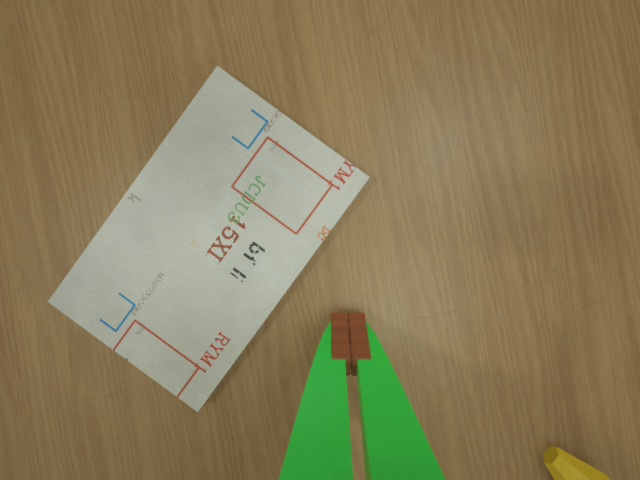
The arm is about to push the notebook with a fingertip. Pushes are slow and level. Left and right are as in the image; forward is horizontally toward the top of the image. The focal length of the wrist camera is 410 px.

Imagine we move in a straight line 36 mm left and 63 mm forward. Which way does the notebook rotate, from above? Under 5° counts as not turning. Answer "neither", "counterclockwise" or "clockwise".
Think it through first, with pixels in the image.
The push goes from (347, 320) to (271, 187).
In the image, it goes mostly up.
The center of mass is at (210, 239).
The push's line passes right of the center of mass.
Pushing up, right of the center of mass, turns it counterclockwise.
Answer: counterclockwise
